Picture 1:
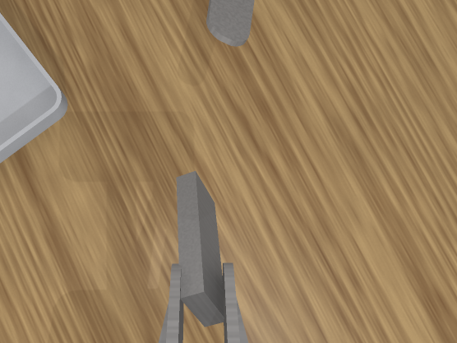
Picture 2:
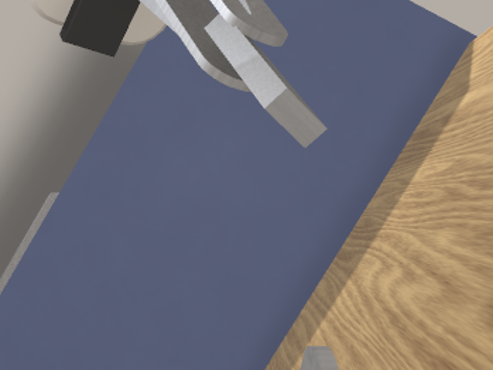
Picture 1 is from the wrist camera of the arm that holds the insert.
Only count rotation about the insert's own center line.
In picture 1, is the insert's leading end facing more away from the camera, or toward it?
away
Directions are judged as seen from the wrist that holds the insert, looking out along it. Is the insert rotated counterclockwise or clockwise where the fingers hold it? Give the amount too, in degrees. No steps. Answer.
22° counterclockwise
